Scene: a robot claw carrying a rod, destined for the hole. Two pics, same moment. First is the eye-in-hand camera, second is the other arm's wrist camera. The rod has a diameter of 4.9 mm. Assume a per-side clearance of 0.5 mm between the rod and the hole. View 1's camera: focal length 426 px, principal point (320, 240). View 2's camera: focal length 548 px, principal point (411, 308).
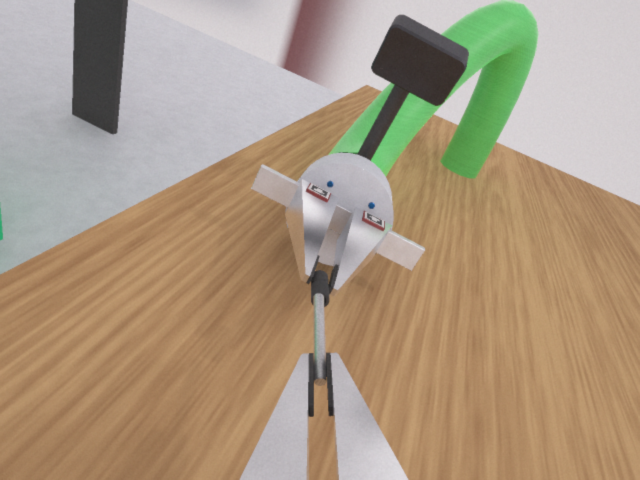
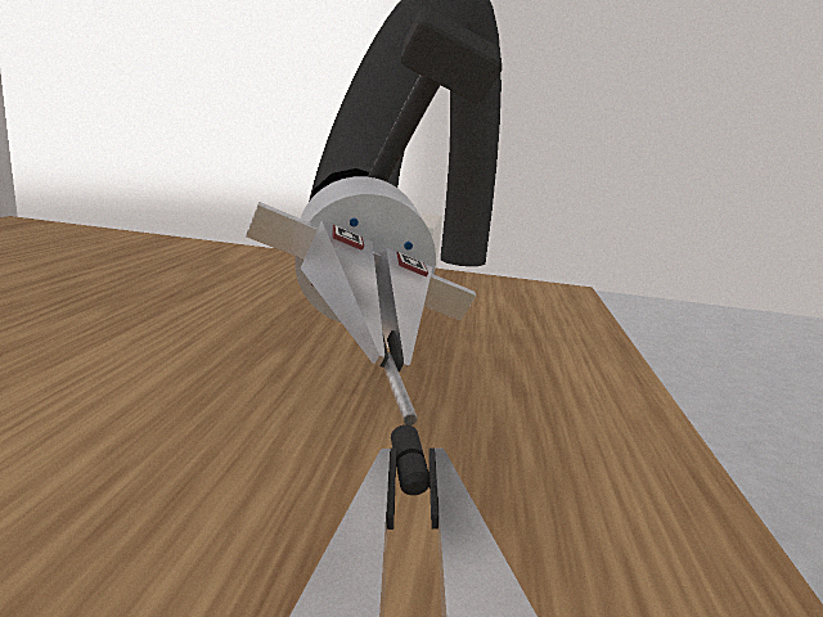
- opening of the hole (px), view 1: (320, 300)
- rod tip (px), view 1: (318, 297)
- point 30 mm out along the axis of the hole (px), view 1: (321, 340)
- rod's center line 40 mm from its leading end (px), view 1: (319, 362)
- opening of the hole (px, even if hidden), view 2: (404, 435)
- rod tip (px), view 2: (410, 419)
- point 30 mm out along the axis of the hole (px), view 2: (392, 384)
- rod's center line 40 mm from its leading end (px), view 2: (389, 367)
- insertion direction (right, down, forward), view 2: [0.16, 0.43, -0.89]
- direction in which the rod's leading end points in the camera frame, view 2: [0.21, 0.34, -0.92]
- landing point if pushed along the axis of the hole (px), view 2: (412, 425)
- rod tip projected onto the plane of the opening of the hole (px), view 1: (318, 293)
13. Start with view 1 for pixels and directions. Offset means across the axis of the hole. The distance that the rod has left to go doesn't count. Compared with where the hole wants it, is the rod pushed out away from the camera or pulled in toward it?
Pulled in
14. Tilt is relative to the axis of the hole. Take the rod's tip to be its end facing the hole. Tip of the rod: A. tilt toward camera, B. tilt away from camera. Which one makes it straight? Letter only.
B
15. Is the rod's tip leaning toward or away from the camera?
It's leaning toward the camera.
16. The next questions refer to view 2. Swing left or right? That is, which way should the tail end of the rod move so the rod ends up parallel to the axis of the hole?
right
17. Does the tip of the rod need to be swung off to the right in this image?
No.
